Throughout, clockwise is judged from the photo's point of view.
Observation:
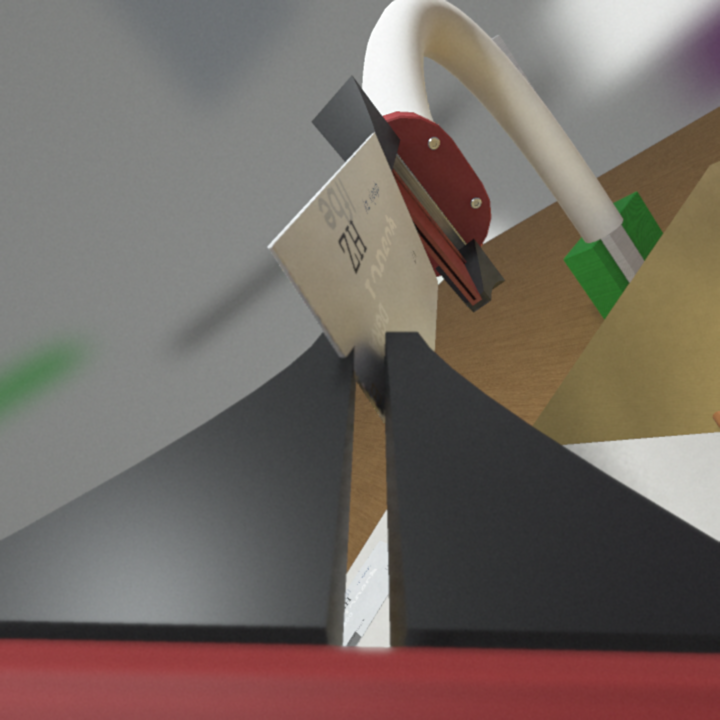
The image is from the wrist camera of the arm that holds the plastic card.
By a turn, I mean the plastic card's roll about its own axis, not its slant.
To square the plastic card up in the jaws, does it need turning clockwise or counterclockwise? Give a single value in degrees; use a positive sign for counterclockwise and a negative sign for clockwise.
-28
